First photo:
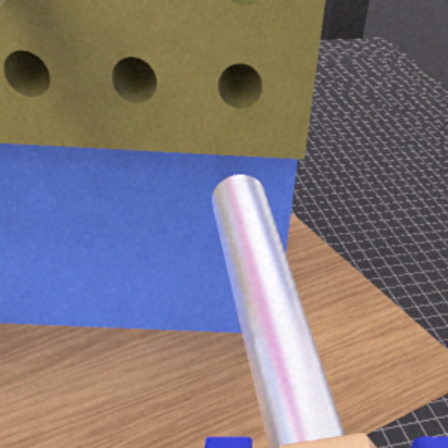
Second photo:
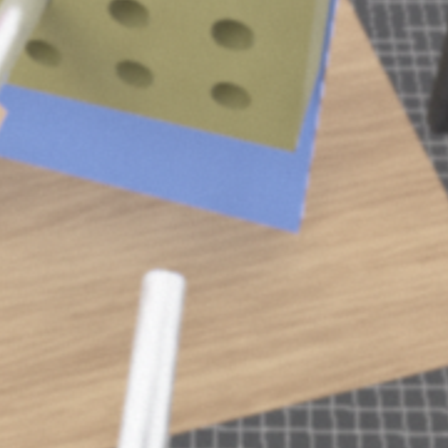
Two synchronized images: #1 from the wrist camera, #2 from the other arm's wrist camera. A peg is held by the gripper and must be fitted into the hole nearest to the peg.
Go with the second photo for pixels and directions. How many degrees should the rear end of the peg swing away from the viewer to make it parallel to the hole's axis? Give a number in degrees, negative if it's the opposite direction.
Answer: -2
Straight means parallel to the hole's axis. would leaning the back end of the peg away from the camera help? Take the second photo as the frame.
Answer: no
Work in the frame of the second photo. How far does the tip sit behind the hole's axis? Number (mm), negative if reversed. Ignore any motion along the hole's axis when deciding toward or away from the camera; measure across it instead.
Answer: -2.4
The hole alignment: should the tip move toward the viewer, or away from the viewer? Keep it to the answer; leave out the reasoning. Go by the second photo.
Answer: away
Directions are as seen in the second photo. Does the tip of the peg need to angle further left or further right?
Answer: Further right
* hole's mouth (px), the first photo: (240, 86)
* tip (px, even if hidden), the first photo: (237, 195)
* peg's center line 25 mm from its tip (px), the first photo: (260, 275)
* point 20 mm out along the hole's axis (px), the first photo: (239, 117)
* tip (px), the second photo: (165, 278)
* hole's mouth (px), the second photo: (230, 96)
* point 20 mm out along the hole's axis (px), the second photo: (211, 149)
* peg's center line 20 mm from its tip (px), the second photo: (154, 354)
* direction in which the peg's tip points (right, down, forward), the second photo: [0.14, -0.82, 0.55]
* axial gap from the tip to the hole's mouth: 63.0 mm
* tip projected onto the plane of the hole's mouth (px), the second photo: (230, 91)
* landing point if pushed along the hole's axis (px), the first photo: (240, 77)
